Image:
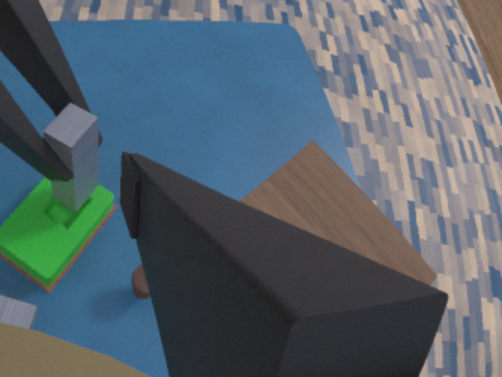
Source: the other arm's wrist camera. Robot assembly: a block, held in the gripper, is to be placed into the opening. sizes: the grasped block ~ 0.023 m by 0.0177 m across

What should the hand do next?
Tilt the block's top 4° right and 2° toward the camera, pivoting on its tip. Shift the block 6 mm left and 4 mm toward the camera. Then slide it straight in.
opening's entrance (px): [66, 204]
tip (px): [75, 191]
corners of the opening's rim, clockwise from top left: [65, 183], [89, 199], [66, 226], [42, 210]
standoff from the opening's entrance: 12 mm
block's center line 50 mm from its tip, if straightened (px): [78, 148]
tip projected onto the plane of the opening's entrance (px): [75, 199]
